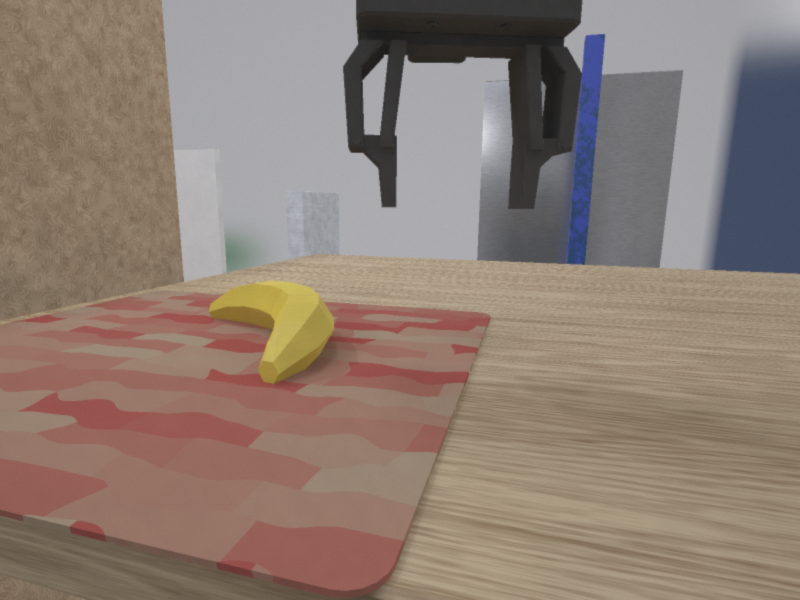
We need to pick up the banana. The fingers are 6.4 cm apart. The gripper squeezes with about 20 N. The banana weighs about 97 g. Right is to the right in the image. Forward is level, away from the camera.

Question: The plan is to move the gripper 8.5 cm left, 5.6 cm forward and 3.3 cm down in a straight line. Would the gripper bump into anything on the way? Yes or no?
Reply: No
